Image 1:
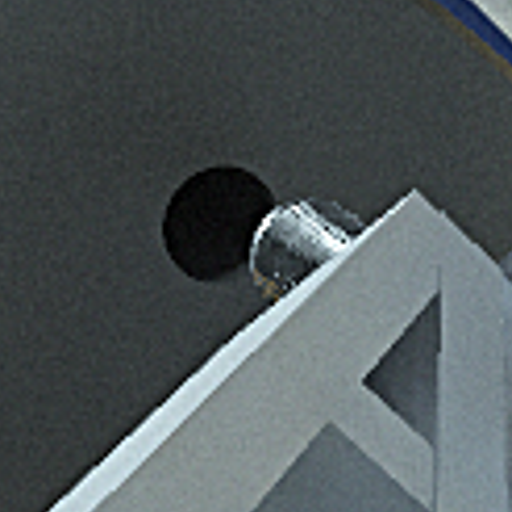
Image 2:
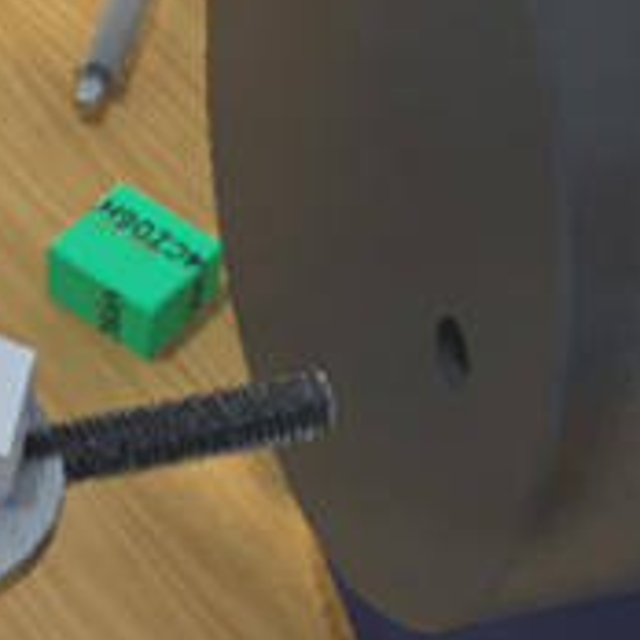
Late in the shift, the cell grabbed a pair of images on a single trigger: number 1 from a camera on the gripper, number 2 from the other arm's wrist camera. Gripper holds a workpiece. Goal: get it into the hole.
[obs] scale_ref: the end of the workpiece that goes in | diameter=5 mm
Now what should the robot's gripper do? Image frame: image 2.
Shift the workpiece 1.7 mm up in the image and 0.5 mm away from the camera. Then guide it straight in.
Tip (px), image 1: (304, 252)
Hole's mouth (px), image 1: (221, 224)
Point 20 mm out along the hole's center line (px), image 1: (325, 331)
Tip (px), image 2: (323, 402)
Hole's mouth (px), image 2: (451, 354)
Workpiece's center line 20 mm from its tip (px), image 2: (48, 457)
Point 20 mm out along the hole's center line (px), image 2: (182, 405)
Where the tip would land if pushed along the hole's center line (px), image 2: (457, 377)
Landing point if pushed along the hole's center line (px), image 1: (254, 205)
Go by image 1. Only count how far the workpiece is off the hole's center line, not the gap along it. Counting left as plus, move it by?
1.5 mm
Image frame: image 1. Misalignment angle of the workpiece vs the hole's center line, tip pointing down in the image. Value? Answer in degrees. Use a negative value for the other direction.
-0.6
